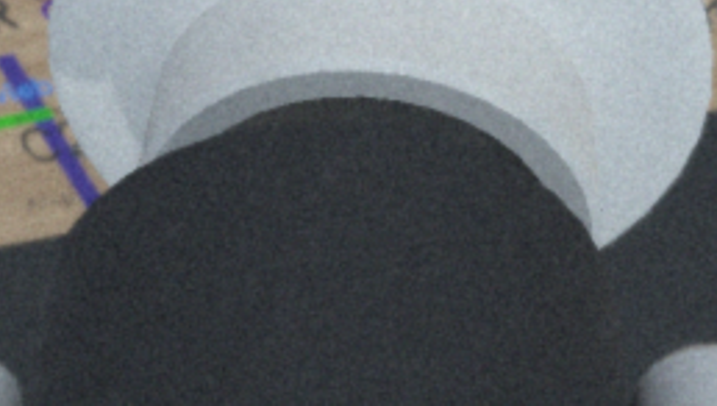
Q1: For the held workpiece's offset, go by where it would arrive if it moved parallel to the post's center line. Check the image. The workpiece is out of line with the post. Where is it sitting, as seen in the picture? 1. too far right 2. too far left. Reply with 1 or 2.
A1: 2
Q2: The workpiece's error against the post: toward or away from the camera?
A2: Away
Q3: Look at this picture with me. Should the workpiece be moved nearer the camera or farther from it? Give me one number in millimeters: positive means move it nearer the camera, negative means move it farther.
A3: +1.3 mm
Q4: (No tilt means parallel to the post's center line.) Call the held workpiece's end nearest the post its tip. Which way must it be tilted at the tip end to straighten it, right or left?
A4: right
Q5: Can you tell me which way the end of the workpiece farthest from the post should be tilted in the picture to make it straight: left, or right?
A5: Left
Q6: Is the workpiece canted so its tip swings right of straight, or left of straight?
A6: Left
